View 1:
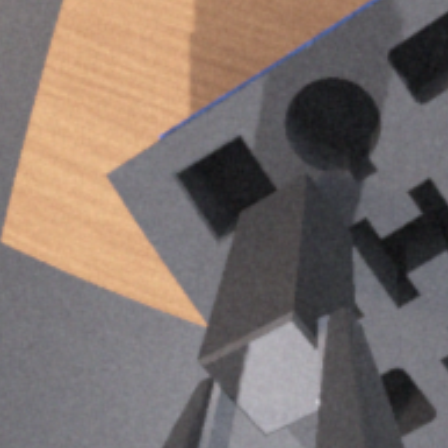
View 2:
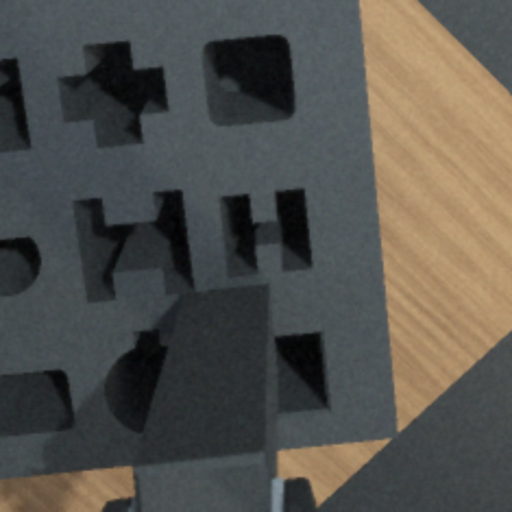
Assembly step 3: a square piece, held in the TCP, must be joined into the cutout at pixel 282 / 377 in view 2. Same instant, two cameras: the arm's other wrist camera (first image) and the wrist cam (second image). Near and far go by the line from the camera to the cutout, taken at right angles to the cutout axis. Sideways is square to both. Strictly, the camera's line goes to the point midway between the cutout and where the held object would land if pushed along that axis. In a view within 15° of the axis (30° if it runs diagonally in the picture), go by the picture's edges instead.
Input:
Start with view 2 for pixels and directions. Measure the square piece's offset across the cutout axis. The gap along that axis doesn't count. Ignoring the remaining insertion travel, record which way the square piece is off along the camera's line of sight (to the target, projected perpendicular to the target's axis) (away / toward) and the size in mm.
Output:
Toward, 16.4 mm
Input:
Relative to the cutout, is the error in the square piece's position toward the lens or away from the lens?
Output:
Toward the lens
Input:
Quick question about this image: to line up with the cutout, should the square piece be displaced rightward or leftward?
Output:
It should be displaced rightward.
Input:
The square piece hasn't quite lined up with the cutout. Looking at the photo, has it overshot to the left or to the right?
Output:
It has overshot to the left.
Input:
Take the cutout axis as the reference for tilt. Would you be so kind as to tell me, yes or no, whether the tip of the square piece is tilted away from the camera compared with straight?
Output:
Yes
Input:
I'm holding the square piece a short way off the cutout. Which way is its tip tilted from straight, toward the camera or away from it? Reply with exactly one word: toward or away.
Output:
away
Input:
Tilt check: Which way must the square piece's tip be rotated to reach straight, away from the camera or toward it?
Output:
The tip must be rotated 8° toward the camera.
